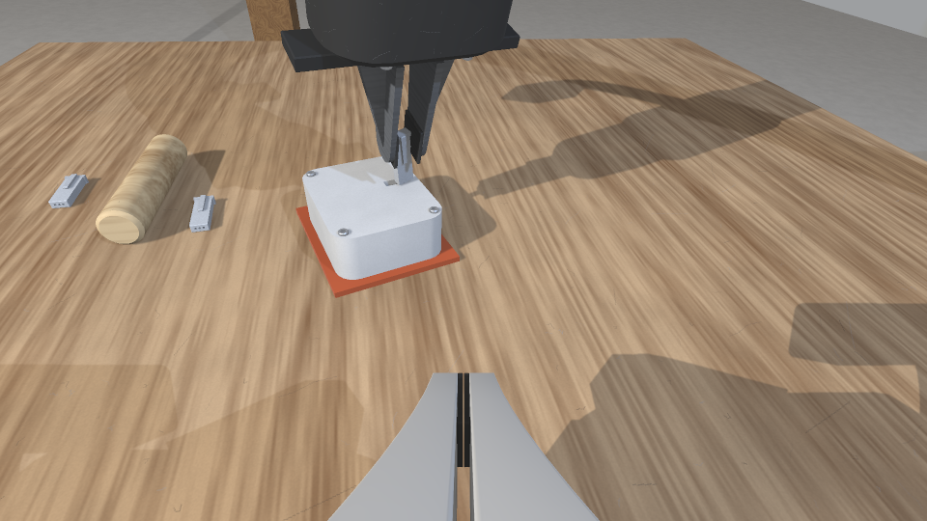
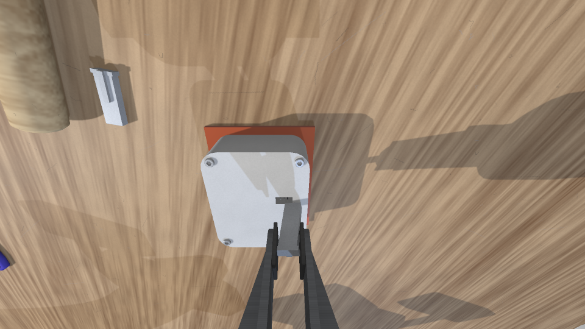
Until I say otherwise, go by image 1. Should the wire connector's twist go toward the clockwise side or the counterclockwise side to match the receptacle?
clockwise
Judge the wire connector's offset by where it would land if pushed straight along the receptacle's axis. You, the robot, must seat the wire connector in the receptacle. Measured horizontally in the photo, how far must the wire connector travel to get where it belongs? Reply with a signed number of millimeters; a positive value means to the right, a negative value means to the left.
-5.8 mm
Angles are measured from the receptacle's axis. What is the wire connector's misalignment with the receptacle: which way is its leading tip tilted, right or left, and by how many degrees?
Right, 3 degrees
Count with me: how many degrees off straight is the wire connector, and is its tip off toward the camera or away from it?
9 degrees, away from the camera.
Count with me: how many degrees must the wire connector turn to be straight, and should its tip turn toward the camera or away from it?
9 degrees, toward the camera.
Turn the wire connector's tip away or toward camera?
toward
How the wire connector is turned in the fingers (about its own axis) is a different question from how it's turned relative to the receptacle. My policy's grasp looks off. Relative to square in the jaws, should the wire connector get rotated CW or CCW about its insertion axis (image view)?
CW
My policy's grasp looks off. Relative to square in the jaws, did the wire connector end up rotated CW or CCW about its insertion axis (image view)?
CCW
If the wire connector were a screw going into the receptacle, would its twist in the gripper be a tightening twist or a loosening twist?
It would be a loosening twist of 11 degrees.
